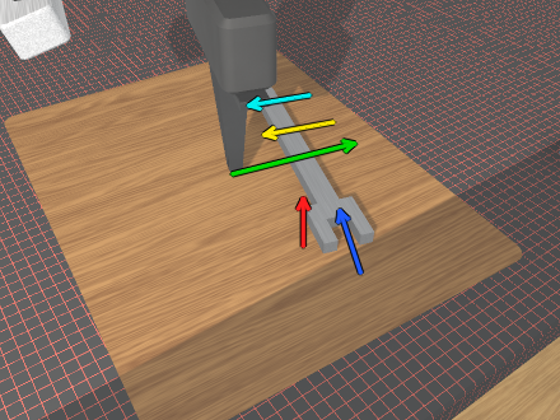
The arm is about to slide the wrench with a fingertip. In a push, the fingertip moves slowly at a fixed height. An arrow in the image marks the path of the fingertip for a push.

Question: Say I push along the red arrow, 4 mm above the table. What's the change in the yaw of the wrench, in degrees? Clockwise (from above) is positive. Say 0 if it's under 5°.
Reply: 0
